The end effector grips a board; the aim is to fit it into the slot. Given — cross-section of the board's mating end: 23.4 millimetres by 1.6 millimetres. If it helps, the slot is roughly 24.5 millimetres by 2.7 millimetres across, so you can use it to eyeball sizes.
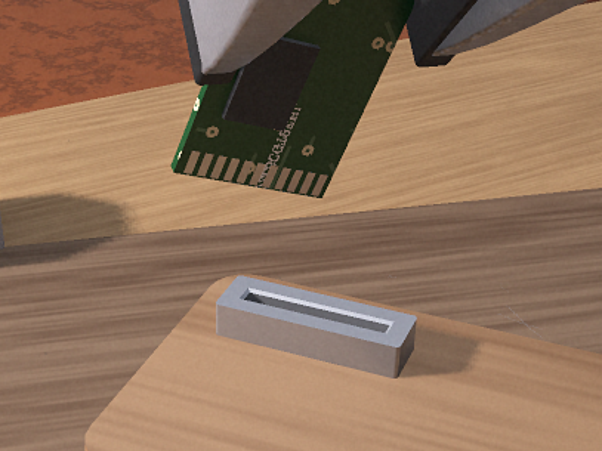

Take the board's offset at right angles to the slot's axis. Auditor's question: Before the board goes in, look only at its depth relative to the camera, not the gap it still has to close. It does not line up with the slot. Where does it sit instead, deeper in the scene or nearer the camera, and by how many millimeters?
Nearer the camera, 13.0 mm

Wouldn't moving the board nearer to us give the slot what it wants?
No

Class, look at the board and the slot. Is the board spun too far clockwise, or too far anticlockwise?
anticlockwise

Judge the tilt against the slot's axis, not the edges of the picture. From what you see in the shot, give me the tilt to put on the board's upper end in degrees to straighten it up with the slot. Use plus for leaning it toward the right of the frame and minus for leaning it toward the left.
-20.7°

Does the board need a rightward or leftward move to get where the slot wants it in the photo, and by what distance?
Rightward, 10.7 mm

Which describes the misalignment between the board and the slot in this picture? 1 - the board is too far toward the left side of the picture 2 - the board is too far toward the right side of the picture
1
